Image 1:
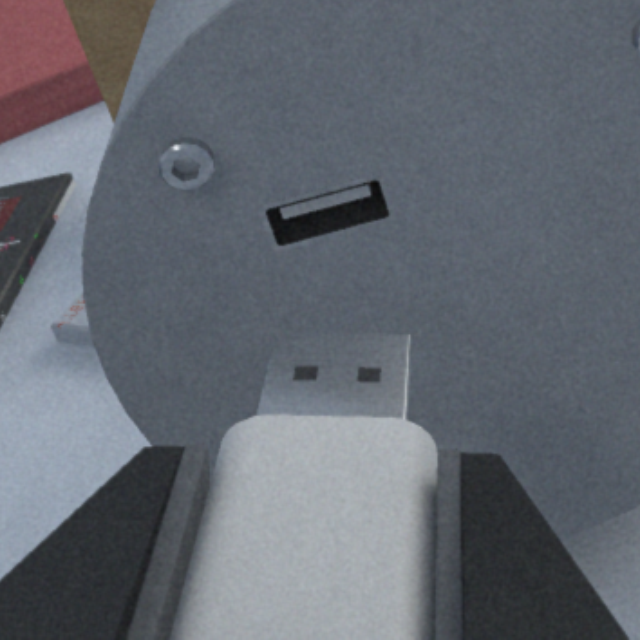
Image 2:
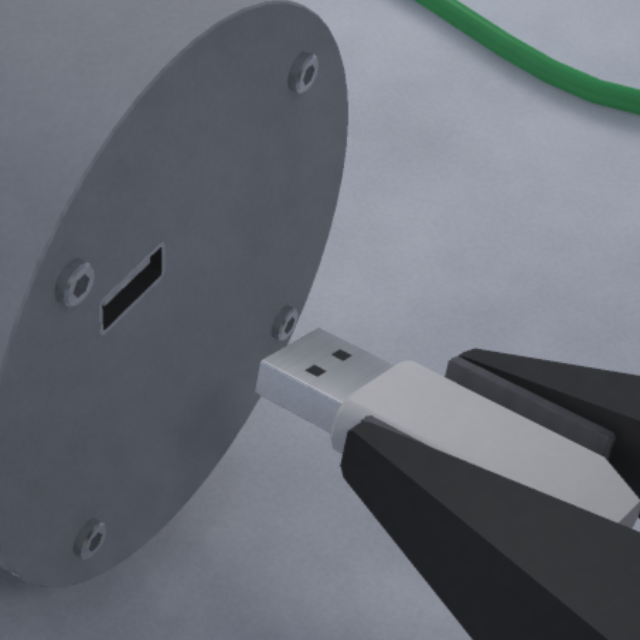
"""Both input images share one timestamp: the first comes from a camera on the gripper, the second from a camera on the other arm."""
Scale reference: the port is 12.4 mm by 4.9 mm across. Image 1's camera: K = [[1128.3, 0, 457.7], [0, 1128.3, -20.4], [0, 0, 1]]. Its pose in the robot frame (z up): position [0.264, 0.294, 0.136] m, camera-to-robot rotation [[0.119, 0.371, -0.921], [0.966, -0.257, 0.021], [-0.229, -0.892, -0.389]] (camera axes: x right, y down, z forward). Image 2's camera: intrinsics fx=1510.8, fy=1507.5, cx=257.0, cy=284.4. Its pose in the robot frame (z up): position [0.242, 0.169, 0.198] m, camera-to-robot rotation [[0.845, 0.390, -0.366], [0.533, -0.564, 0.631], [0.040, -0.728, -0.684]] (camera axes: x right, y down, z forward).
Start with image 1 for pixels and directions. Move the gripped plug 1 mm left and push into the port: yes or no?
No. Tilt the gripped plug's back end 6.5 deg right and 2.3 deg farther from the camera, pivoting on its tip. Twist it 15.4 deg counterclockwise, as seen from its back end. Then make that move, and push it straight in.
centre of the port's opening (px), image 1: (327, 213)
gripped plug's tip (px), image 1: (343, 352)
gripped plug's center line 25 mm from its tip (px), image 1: (310, 590)
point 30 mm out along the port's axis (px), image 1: (332, 419)
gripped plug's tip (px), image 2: (286, 358)
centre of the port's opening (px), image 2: (132, 288)
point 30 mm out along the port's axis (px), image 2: (345, 389)
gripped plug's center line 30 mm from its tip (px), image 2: (506, 474)
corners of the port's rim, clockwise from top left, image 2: (101, 302), (161, 245), (161, 274), (102, 331)
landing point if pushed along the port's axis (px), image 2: (137, 287)
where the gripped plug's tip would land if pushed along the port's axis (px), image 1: (338, 215)
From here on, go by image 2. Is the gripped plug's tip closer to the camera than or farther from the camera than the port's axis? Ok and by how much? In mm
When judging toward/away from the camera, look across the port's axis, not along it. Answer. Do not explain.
farther, 1 mm
